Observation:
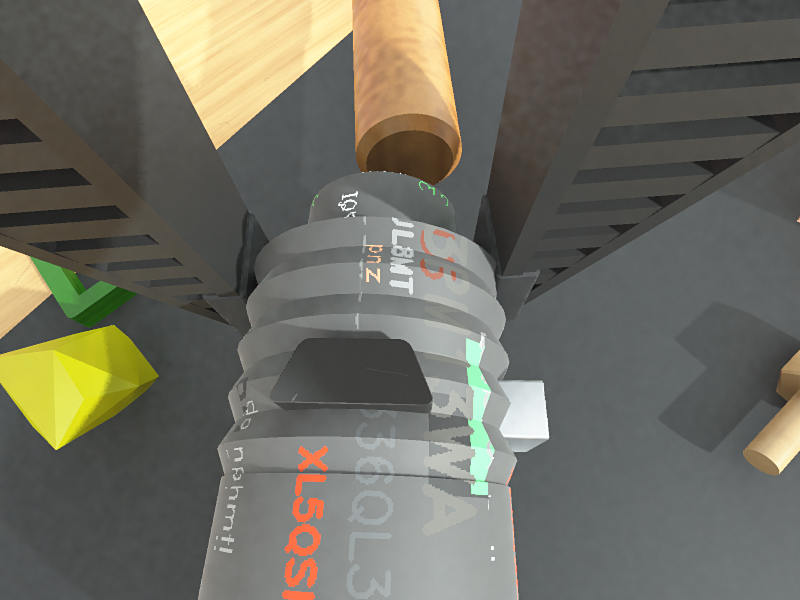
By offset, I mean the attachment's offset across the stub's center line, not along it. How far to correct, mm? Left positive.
-6.0 mm
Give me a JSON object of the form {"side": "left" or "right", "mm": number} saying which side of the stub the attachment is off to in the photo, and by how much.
{"side": "left", "mm": 6.0}
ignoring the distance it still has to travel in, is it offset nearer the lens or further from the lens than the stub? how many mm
further from the lens, 2.2 mm
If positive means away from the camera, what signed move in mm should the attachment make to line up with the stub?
-2.2 mm
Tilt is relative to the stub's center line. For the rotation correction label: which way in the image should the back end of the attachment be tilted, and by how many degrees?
Right, 5.3°
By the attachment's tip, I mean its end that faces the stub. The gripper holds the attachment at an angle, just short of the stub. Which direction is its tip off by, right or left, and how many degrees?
Right, 5.3 degrees
